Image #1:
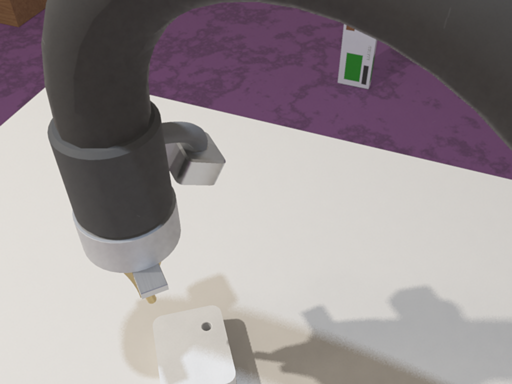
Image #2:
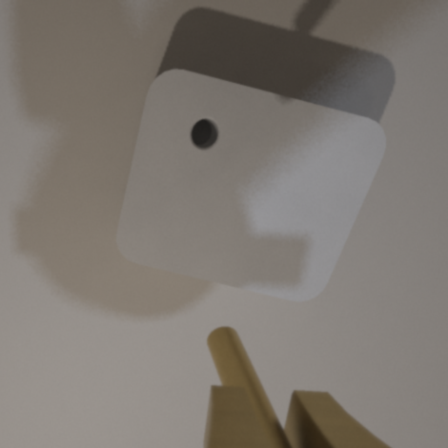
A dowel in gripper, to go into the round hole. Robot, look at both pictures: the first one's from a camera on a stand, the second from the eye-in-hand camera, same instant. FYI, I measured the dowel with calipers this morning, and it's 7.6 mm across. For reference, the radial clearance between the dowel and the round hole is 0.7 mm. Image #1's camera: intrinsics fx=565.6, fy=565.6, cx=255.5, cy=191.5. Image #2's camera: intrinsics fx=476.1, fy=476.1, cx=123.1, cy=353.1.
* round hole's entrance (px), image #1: (206, 326)
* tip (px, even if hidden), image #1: (152, 299)
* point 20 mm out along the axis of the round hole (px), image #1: (205, 314)
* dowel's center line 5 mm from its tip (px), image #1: (150, 297)
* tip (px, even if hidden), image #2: (221, 337)
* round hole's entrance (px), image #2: (205, 133)
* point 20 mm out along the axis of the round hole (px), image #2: (211, 135)
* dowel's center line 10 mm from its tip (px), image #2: (231, 362)
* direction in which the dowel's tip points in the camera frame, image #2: [-0.06, -0.58, 0.82]
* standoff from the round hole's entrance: 70.4 mm
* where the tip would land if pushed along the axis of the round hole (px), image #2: (197, 259)
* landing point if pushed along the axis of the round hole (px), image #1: (163, 345)

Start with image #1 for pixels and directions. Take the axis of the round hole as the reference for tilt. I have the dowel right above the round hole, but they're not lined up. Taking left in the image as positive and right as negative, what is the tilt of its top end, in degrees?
7°

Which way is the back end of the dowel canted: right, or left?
It's canted left.

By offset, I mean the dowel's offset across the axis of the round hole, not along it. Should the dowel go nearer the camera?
No

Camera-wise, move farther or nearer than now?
Farther

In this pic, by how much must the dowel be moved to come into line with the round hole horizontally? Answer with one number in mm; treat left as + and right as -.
-41.4 mm

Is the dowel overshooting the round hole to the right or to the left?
left

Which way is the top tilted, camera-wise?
Toward the camera.

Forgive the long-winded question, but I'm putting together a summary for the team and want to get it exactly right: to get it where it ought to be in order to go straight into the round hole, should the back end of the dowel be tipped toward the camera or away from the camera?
Away

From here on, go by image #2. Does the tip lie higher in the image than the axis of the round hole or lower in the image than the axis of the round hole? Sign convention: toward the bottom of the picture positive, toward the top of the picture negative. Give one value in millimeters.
+42.6

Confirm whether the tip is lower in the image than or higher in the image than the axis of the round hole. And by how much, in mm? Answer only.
42.6 mm lower

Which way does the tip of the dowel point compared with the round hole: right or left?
Left

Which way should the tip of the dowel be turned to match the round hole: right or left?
Right
